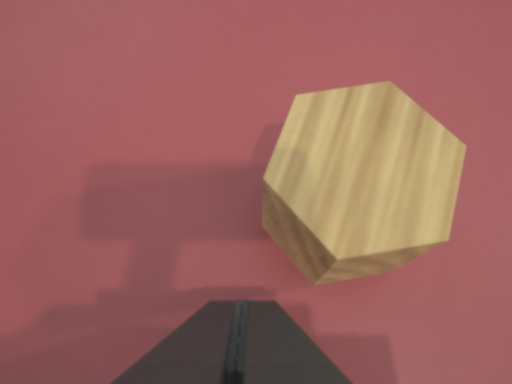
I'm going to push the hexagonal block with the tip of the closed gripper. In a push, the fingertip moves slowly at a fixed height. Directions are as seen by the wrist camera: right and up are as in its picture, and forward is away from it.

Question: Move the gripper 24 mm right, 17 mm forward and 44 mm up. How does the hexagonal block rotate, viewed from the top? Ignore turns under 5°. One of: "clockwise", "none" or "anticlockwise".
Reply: clockwise
